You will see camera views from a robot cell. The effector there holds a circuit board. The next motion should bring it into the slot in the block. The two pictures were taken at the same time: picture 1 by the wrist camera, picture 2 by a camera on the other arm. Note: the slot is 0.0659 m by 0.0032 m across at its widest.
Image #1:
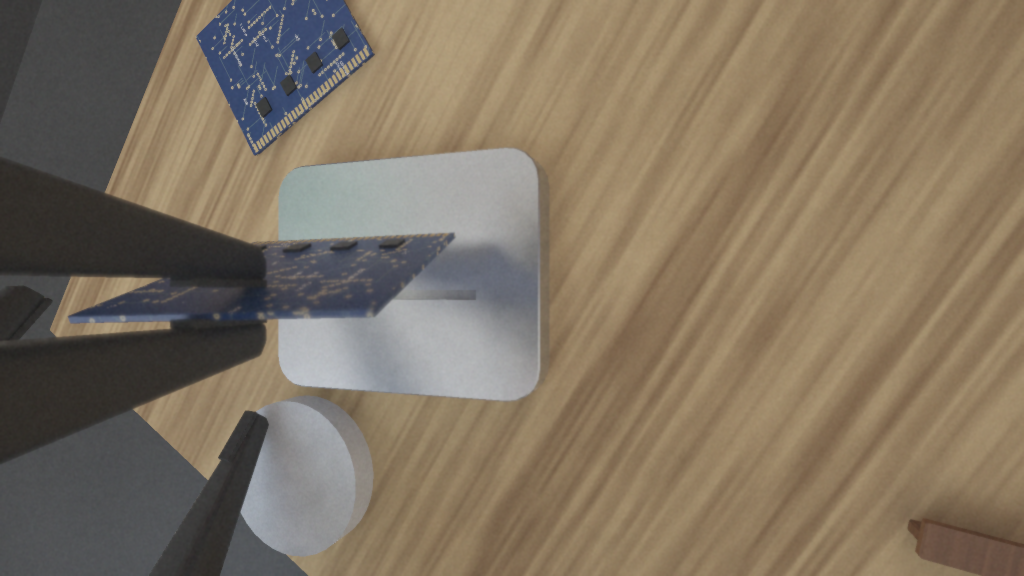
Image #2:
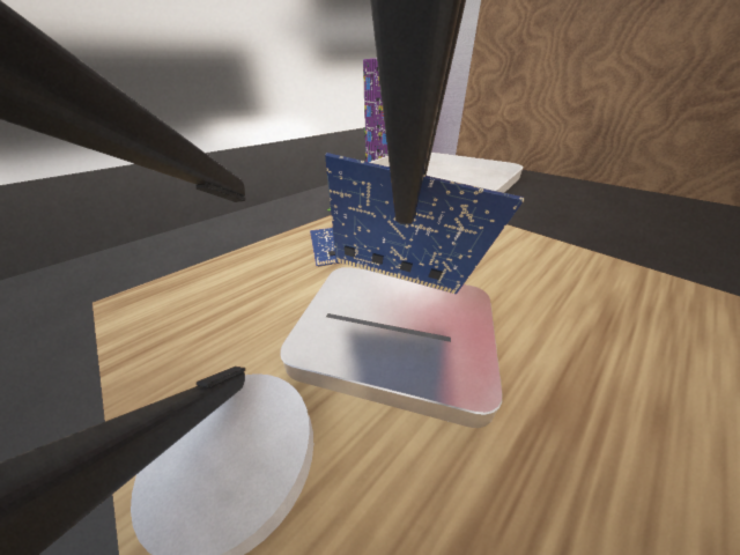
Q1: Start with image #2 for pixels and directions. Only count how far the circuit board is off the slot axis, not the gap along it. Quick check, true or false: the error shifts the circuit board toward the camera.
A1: False
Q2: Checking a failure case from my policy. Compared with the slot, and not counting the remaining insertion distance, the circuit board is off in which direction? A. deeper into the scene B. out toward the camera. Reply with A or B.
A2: A
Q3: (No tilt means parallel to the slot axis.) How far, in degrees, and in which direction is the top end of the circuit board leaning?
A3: 6° to the right
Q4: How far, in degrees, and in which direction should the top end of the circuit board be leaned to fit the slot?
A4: 6° to the left
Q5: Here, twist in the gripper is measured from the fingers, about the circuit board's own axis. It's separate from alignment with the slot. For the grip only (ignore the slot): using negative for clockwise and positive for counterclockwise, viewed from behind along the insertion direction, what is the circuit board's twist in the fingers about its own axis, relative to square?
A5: 2°
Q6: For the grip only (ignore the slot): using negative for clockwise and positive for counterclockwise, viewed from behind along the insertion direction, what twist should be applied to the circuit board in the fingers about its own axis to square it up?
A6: -2°
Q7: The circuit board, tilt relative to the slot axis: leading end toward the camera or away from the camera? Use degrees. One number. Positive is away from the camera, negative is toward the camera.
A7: 21
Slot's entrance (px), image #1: (386, 294)
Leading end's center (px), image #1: (352, 239)
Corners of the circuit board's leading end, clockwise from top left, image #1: (258, 241), (451, 232), (451, 237), (259, 246)
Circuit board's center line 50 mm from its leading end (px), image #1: (249, 296)
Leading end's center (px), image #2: (395, 276)
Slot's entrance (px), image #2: (385, 326)
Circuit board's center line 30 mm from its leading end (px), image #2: (404, 239)
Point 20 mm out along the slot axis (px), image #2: (385, 297)
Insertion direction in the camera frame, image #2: [0.02, 0.80, 0.60]
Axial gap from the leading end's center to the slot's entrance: 20.3 mm
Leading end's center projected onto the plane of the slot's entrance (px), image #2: (393, 305)
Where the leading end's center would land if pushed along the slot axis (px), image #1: (388, 245)
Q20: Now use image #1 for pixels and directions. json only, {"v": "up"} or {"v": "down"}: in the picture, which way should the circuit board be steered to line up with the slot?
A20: {"v": "down"}
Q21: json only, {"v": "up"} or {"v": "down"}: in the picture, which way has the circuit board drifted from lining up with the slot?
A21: {"v": "up"}
